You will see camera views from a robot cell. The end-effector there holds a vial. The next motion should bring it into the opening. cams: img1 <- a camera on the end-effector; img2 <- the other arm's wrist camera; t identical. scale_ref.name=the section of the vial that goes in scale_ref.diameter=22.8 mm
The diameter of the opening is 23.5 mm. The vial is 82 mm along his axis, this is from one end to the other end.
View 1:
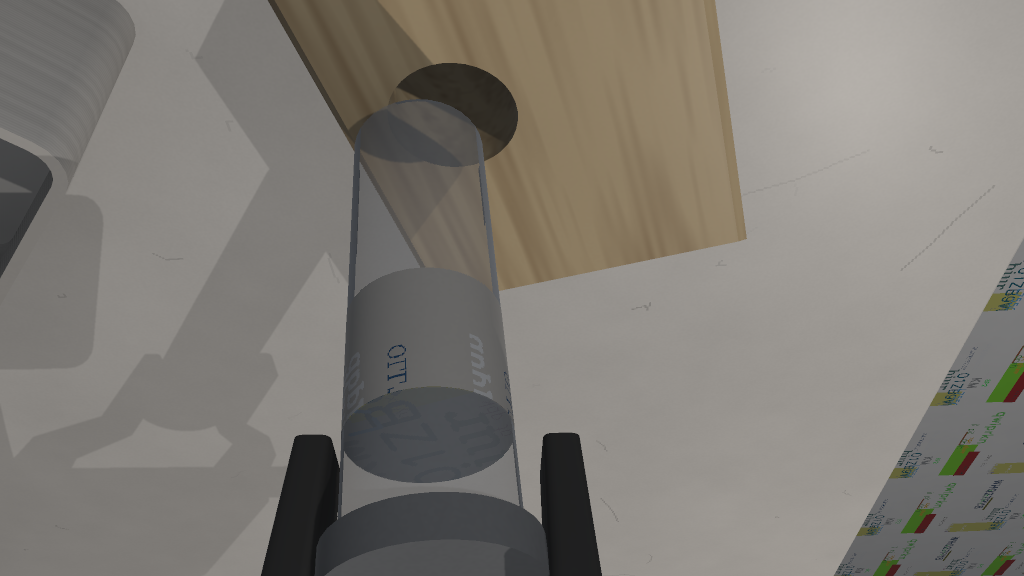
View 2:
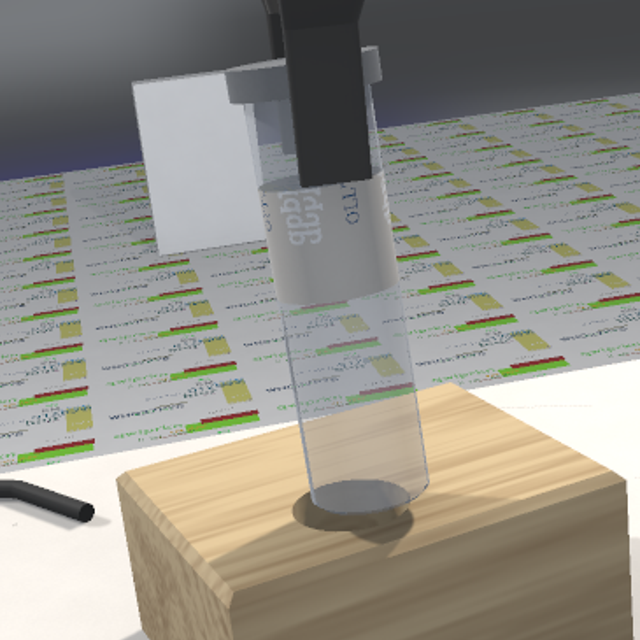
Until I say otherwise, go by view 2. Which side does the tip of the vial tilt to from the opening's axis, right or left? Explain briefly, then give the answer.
Tip at [371, 493]
50 mm back along its center line: [330, 238]
If it were straight, that would be at [343, 241]
The difference has a component of 13.1 px left
At about 5.53 px/mm, that's 13.1 / 5.53 = 2.4 mm
Its rear end leans asin(2.4 / 50) = 3° that way, so its tip points right
=> Right
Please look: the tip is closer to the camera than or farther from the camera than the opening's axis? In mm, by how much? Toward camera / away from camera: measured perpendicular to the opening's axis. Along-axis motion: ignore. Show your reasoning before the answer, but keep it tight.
View 2: tip at [371, 493], opening at [351, 504]
View 1: tip at [419, 149], opening at [452, 117]
Let g be the gap along the axis, d the offset away from view 2's camera, and s the offset to the right in view 2
s ≈ 4.1 mm
In view 2 it looks 1.6 mm out along the axis: 0.91 g + 0.42 d = 1.6
In view 1 it looks -5.8 mm across the axis (right is positive): 1.0 d - 0.03 s = -5.8
Solving: g = 4.4 mm, d = -5.7 mm
=> 5.7 mm closer
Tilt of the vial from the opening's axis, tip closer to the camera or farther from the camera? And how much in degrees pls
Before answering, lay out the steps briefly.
If it were straight, the vial would be seen about 65° from end-on
It's seen about 69° from end-on
Its rear end leans 69 - 65 = 4° farther from the camera, so its tip points closer to the camera
=> 4° closer
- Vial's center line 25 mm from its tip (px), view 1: [422, 246]
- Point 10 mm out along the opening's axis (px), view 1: [451, 154]
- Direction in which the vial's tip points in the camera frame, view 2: [0.15, 0.95, 0.26]
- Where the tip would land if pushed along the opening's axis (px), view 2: [373, 514]
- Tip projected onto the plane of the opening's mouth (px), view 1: [420, 133]
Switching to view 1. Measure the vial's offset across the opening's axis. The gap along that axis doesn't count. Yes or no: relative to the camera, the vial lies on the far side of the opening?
Yes
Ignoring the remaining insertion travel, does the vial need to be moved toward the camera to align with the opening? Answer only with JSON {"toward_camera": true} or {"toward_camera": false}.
{"toward_camera": true}
